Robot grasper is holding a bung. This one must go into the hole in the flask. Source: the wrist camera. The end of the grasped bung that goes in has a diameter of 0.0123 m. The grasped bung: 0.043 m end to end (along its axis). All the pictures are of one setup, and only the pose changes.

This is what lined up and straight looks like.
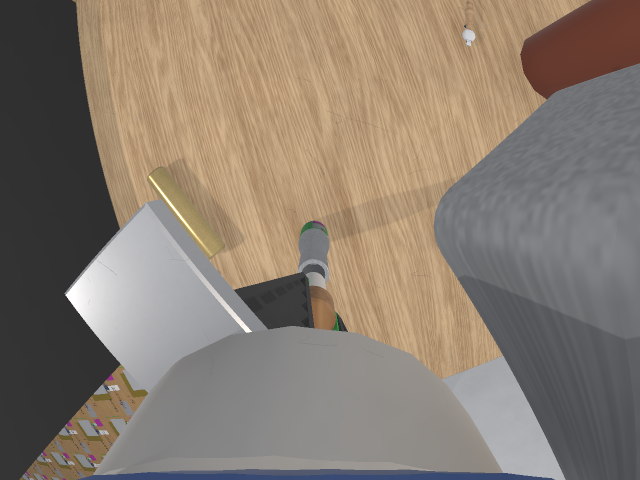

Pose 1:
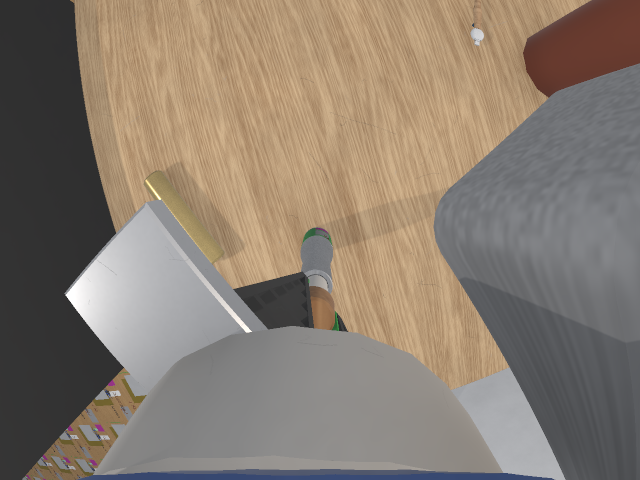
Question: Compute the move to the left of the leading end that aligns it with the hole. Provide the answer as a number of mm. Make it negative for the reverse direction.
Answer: 0.1
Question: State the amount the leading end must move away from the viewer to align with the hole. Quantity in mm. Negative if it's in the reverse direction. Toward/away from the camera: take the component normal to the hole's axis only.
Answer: 0.1
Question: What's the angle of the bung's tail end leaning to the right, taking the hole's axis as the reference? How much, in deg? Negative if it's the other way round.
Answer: -1
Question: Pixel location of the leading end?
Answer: [315, 286]
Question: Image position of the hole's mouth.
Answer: [315, 286]
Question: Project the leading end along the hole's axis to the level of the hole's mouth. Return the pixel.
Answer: [315, 286]

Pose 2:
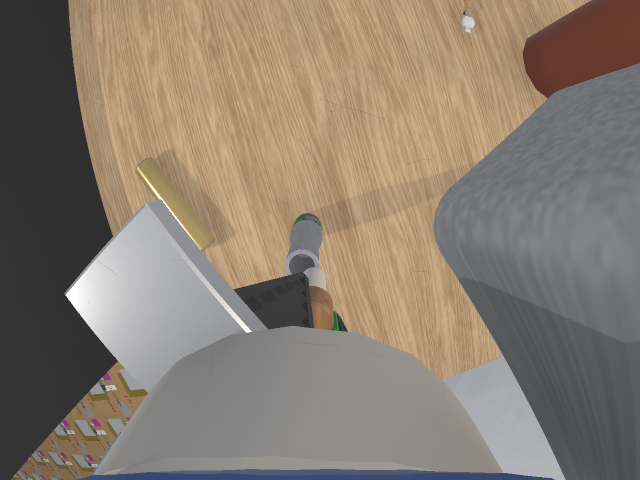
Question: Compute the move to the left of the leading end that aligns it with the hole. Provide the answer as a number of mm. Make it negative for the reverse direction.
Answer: 6.1
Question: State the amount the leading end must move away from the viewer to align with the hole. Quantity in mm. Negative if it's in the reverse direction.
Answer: -5.1
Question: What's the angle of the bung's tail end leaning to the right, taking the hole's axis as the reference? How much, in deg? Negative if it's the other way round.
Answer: -1
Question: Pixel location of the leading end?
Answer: [313, 278]
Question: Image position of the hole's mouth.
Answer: [301, 266]
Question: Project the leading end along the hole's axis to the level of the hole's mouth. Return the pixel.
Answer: [313, 277]
